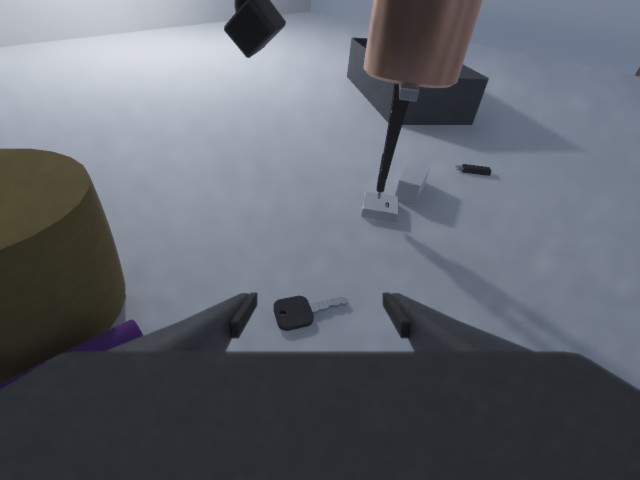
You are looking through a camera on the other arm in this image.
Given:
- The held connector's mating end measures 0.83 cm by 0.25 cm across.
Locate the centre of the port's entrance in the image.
(387, 205)

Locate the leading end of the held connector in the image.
(378, 196)

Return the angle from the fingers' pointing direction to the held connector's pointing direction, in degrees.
4

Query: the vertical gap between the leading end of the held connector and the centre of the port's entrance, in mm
9.6

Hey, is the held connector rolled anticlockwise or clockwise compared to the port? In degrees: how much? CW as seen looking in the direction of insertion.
Hard to tell from this view: probably between 8° clockwise and 38° anticlockwise. I'd look again from closer, or from another side.

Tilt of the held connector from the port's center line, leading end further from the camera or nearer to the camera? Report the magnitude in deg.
3° nearer

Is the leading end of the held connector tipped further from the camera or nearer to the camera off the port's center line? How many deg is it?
3° nearer

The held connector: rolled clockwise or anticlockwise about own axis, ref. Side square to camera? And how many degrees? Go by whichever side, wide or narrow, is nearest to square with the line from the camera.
Can't tell exactly from this view: probably between 8° clockwise and 37° anticlockwise. A closer look or another angle would help.

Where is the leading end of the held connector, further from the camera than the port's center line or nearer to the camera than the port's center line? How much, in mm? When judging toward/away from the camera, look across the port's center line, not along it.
5.3 mm nearer

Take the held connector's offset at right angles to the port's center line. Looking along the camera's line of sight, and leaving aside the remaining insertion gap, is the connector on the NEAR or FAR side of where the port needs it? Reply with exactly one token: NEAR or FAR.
NEAR

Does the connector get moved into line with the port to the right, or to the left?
right

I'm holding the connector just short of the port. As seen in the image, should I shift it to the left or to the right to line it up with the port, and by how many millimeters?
To the right, 8.4 mm

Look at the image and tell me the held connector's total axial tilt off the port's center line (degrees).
4
